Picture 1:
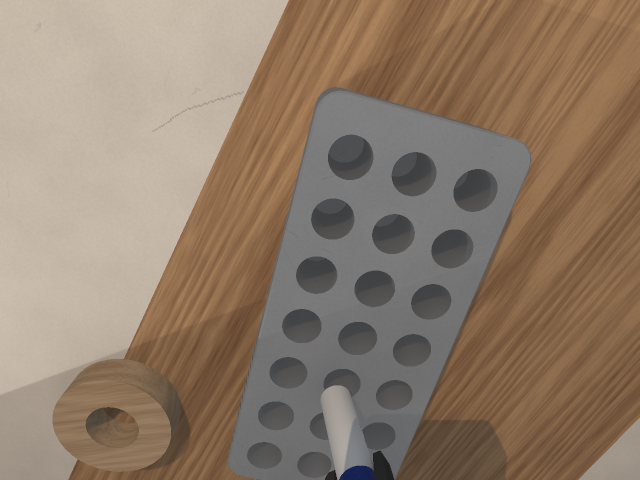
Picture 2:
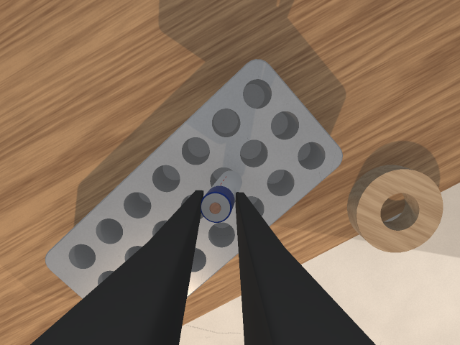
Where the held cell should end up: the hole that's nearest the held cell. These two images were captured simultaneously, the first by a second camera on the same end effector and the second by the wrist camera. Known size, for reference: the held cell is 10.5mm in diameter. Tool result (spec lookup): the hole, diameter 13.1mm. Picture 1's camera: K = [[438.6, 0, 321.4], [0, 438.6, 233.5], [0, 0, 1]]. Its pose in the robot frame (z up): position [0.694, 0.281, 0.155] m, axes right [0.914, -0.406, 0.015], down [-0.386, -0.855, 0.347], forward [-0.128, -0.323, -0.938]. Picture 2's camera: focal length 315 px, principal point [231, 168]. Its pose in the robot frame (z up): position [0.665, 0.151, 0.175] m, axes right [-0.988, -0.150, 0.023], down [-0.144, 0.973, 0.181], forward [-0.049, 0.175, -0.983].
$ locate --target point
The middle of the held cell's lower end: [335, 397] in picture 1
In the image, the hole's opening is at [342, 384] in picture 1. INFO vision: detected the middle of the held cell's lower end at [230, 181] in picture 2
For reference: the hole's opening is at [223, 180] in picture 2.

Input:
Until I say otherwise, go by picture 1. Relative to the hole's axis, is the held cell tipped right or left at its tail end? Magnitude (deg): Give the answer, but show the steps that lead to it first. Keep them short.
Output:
Tip at [335, 397]
30 mm back along its center line: [354, 468]
If it were straight, that would be at [340, 472]
The difference has a component of 14.3 px right
At about 3.6 px/mm, that's 14.3 / 3.6 = 4.0 mm
Its tail end leans asin(4.0 / 30) = 8° that way, so its tip points left
So: 8° right
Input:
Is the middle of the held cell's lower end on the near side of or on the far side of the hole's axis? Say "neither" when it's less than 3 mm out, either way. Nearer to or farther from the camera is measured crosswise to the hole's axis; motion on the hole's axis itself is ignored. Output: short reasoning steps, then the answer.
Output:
Picture 1: tip at [335, 397], hole at [342, 384]
Picture 2: tip at [230, 181], hole at [223, 180]
Let g be the gap along the axis, d the offset away from picture 1's camera, and s the offset to the right in picture 1
s ≈ -2.6 mm
In picture 1 it looks 4.1 mm out along the axis: 0.63 g + 0.77 d + 0.01 s = 4.1
In picture 2 it looks 0.3 mm out along the axis: 0.22 g - 0.86 d - 0.46 s = 0.3
Solving: g = 4.0 mm, d = 2.1 mm
So: neither
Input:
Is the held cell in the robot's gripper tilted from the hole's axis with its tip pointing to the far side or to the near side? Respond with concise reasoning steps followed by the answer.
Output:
If it were straight, the held cell would be seen about 41° from end-on
It's seen about 39° from end-on
Its tail end leans 41 - 39 = 2° to the near side, so its tip points to the far side
So: far side
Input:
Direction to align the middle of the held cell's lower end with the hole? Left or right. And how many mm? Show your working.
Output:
Tip at [335, 397], hole at [342, 384]
Gap along the axis ≈ 4.1 mm
Pushed straight in, it lands at [334, 389]
Its miss has a component of 7.5 px left
Scale that way ≈ 2.86 px/mm
Offset = 7.5 / 2.86 = 2.6 mm
So: 2.6 mm right
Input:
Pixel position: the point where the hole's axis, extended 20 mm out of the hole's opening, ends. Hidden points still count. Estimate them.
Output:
[345, 427]
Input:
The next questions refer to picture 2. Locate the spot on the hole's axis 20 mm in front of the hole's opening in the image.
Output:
[223, 191]
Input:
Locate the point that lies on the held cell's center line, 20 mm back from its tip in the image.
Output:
[225, 191]
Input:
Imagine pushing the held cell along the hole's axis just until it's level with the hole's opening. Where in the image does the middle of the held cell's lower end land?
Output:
[230, 179]
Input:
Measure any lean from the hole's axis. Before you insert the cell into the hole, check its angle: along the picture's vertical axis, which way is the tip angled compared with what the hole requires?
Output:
Down
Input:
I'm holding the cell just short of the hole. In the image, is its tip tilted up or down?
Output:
Down
